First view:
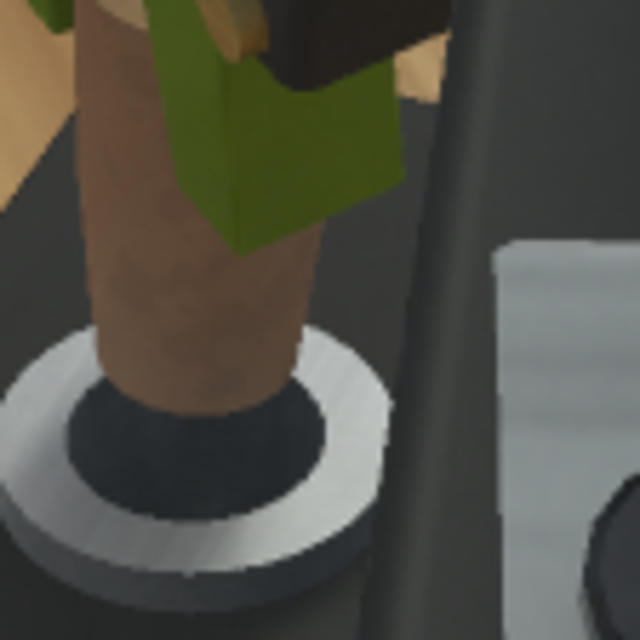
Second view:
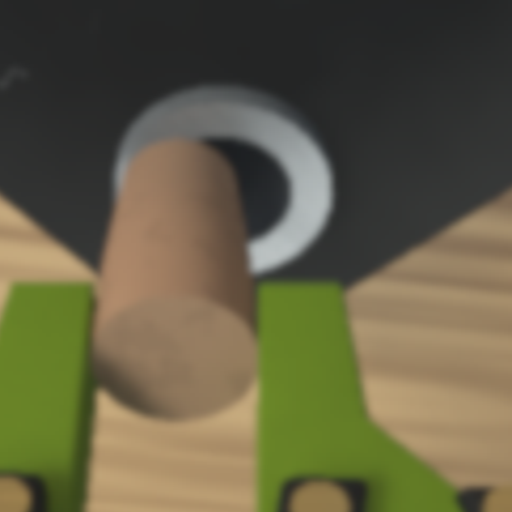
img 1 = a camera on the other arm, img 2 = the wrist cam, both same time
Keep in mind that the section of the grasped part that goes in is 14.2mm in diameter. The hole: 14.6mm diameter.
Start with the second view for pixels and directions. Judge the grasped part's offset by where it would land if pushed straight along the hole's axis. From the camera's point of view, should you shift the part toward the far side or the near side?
The far side
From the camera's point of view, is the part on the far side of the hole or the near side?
The near side
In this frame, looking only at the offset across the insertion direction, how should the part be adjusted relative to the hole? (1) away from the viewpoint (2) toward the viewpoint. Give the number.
1
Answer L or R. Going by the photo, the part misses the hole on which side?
L
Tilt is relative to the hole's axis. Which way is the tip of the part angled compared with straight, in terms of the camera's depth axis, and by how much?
Away from the camera, 3°
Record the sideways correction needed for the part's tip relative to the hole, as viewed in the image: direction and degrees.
Right, 2°
